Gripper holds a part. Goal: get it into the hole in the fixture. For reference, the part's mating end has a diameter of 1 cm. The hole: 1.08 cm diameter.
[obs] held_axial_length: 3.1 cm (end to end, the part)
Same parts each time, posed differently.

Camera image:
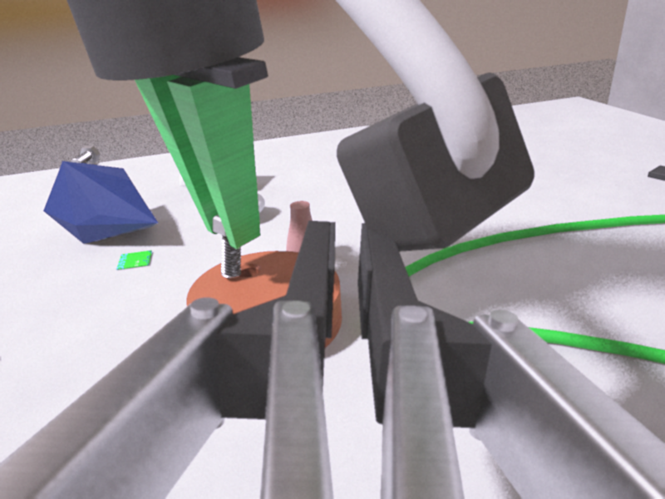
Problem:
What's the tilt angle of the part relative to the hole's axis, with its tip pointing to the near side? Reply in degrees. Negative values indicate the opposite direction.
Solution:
+6
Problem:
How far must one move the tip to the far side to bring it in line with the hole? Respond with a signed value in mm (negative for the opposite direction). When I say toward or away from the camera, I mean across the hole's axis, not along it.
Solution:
+4.5
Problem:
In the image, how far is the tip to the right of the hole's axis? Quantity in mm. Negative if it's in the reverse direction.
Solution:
-8.9
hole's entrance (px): [248, 270]
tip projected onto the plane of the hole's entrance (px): [231, 277]
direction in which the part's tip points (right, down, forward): [-0.08, 0.93, 0.35]

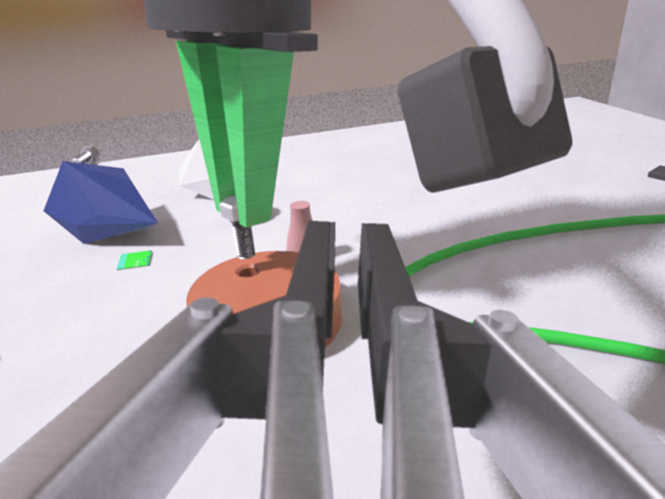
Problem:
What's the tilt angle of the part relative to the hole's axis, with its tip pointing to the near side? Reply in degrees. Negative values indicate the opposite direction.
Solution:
0
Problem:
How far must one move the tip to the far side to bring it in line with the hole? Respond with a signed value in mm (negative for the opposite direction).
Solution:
-1.6
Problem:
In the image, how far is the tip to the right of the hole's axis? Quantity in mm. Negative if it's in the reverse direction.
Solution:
+0.2
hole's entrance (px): [248, 270]
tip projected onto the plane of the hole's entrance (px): [248, 268]
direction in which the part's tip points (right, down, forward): [0.05, 0.88, 0.48]

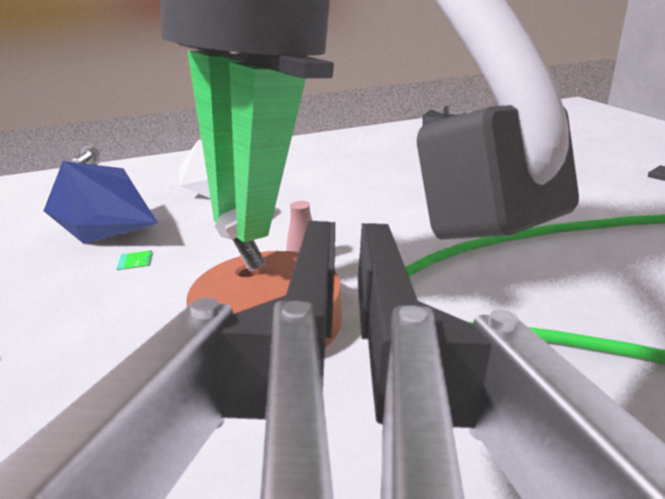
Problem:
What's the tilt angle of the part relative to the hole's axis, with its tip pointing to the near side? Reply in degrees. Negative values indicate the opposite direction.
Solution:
-3
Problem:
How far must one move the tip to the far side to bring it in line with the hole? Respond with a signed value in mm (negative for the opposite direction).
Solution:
+1.3
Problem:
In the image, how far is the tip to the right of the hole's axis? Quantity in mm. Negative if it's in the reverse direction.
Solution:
+4.5
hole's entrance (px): [248, 270]
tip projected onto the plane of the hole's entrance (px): [257, 270]
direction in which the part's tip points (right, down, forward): [0.33, 0.77, 0.54]

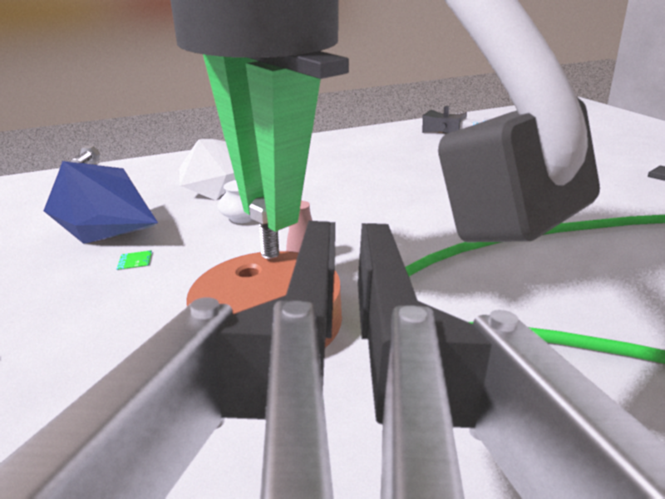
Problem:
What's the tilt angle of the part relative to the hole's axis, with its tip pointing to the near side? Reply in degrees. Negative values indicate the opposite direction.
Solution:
-4
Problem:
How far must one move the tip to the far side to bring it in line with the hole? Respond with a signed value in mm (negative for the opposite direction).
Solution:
-8.8
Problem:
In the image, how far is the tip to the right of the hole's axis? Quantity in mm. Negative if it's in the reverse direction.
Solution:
+12.6
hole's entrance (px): [248, 270]
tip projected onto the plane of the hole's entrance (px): [271, 258]
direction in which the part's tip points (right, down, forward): [-0.01, 0.85, 0.53]

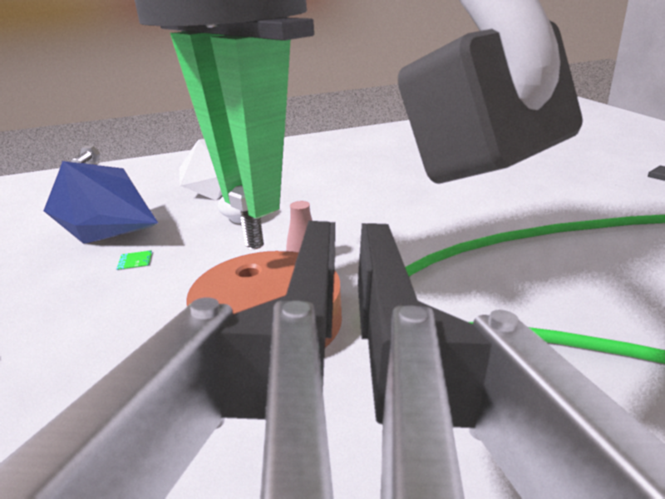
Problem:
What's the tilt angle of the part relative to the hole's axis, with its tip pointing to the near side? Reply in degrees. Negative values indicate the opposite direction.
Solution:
0
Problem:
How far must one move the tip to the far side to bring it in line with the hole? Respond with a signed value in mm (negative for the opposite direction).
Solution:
-1.7
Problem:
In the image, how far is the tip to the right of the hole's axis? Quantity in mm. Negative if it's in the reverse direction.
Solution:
+5.1
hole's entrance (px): [248, 270]
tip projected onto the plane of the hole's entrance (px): [258, 267]
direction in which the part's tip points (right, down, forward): [0.05, 0.88, 0.48]

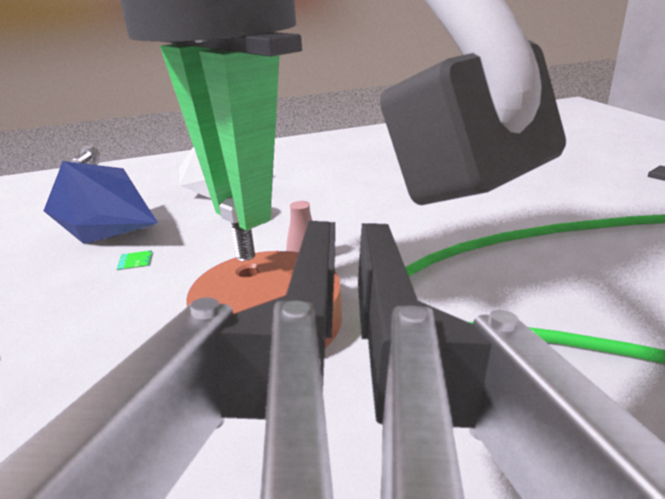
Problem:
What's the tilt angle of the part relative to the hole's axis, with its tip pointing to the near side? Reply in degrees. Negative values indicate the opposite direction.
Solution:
0
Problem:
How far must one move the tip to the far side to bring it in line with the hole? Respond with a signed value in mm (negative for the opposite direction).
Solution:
0.0
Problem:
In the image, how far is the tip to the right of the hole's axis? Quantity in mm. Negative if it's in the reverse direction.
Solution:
0.0
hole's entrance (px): [248, 270]
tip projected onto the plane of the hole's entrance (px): [248, 270]
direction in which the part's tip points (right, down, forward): [0.05, 0.88, 0.48]

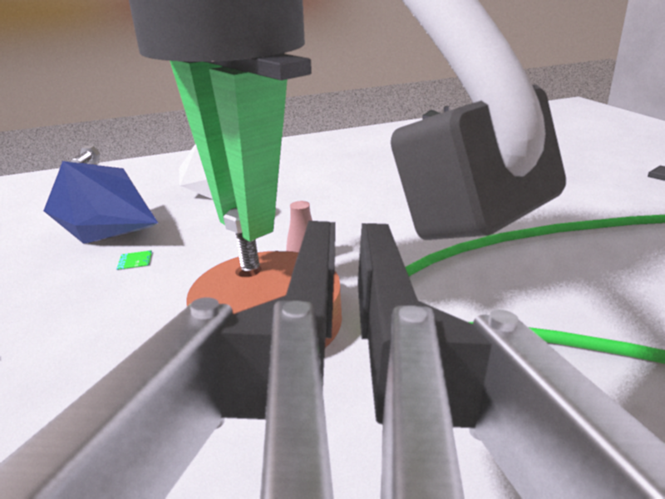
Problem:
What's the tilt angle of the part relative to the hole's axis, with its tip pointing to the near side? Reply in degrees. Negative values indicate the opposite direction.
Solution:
+2
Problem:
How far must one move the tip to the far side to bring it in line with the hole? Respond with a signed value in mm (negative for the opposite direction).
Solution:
-0.9
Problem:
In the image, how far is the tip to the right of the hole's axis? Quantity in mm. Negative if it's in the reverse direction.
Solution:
+1.4
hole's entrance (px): [248, 270]
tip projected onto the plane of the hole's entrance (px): [251, 269]
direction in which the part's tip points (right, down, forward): [0.07, 0.89, 0.46]

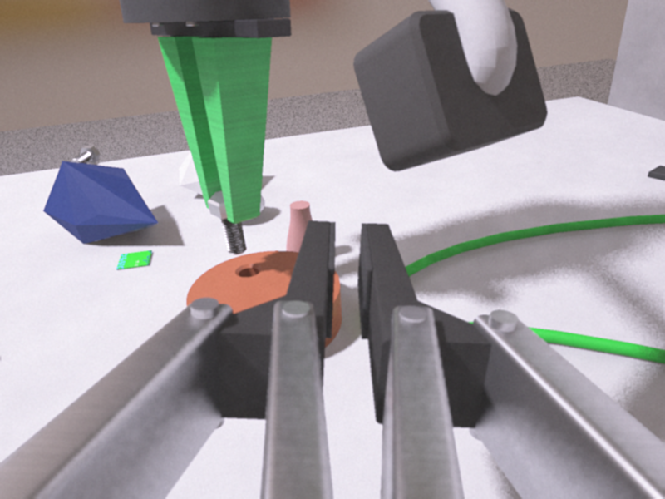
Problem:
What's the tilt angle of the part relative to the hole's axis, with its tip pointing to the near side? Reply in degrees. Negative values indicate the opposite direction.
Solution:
-4
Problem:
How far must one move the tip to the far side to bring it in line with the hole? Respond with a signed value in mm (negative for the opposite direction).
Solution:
-1.4
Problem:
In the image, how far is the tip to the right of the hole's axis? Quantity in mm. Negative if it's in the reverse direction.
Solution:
-3.9
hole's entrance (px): [248, 270]
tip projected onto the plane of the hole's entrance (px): [240, 270]
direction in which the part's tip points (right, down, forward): [0.08, 0.84, 0.54]
